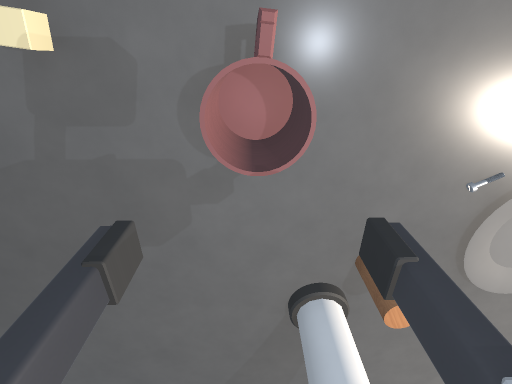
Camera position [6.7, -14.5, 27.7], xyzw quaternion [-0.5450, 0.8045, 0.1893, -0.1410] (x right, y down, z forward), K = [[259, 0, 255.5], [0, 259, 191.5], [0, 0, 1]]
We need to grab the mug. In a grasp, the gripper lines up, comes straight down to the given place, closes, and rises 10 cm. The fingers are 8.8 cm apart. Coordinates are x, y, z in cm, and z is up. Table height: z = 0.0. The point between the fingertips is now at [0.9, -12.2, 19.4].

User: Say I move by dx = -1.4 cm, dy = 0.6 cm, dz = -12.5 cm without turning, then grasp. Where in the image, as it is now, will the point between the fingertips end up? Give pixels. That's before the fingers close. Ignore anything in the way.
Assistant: [250, 161]

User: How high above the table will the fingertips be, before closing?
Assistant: 6.9 cm

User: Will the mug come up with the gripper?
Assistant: No.

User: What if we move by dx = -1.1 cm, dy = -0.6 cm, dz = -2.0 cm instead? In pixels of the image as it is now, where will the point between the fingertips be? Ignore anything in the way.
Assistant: [272, 225]

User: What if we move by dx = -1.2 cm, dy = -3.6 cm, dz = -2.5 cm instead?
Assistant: [331, 201]

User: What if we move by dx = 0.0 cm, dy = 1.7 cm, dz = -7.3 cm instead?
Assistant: [226, 177]

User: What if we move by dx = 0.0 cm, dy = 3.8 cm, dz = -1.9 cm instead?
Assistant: [178, 237]
